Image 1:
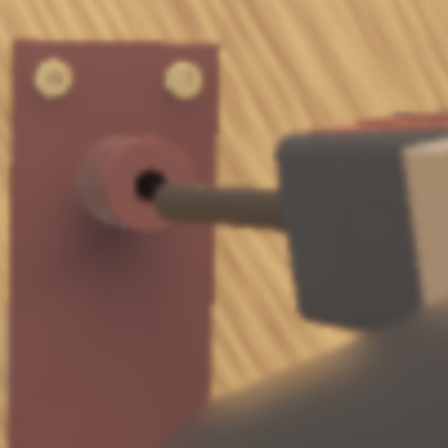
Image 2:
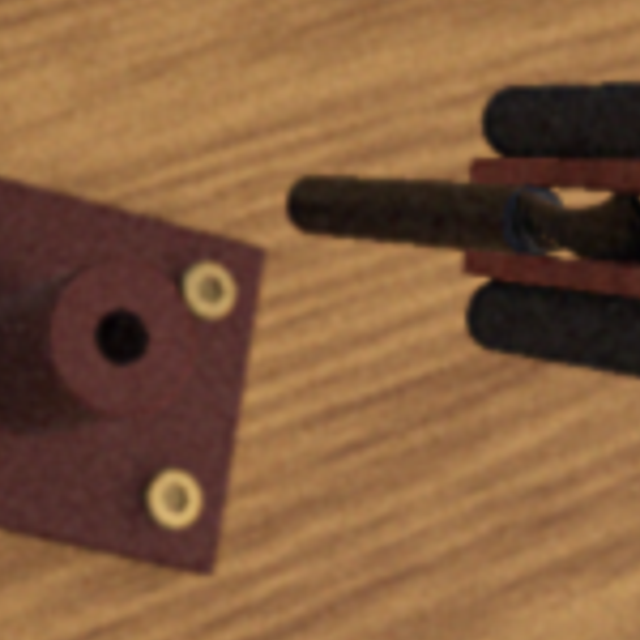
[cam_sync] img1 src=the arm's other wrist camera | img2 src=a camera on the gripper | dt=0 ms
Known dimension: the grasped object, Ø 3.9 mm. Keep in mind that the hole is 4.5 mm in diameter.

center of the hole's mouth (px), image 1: (150, 186)
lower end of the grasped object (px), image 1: (169, 202)
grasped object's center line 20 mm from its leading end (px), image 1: (266, 209)
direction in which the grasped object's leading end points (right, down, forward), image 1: [-0.29, -0.05, 0.96]
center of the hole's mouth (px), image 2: (121, 337)
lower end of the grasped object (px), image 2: (310, 204)
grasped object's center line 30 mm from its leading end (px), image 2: (567, 224)
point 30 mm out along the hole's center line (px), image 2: (299, 282)
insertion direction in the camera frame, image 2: [-0.31, 0.16, 0.94]
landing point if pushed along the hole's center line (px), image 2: (129, 273)
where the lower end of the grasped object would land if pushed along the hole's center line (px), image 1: (111, 188)
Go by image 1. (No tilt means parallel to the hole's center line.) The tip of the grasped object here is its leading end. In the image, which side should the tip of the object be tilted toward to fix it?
Right
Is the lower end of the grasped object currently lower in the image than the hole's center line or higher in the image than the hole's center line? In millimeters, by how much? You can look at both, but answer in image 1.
0 mm
